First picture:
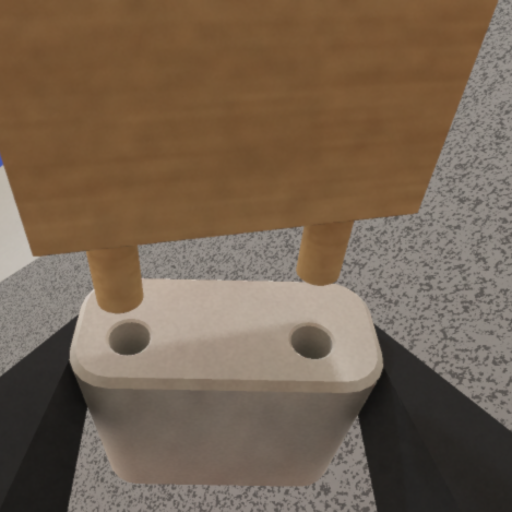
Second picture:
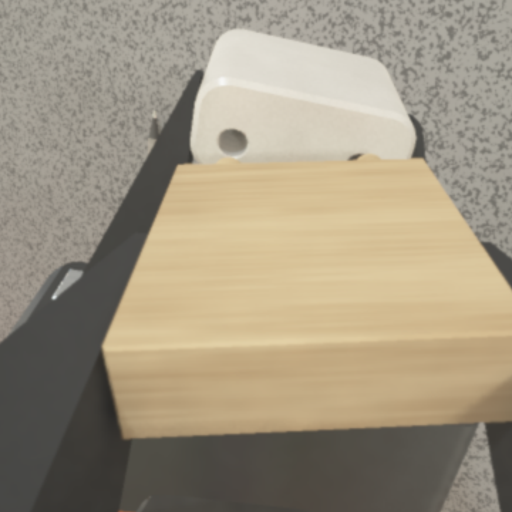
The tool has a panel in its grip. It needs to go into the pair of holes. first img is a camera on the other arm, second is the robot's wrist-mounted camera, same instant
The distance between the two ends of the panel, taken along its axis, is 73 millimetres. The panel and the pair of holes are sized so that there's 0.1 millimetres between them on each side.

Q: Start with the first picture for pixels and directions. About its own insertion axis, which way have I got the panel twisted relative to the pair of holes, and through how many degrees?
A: Counterclockwise, through 13 degrees.

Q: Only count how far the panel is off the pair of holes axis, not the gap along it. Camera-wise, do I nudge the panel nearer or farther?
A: nearer

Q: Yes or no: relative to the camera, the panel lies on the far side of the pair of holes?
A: Yes

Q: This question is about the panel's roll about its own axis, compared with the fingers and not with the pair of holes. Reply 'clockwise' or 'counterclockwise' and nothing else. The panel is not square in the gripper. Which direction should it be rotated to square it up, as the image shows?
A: clockwise

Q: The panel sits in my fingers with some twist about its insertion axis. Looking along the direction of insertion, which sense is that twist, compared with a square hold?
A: Counterclockwise

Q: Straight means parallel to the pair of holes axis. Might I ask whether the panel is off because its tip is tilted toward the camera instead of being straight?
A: Yes

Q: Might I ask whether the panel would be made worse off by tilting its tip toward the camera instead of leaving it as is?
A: Yes
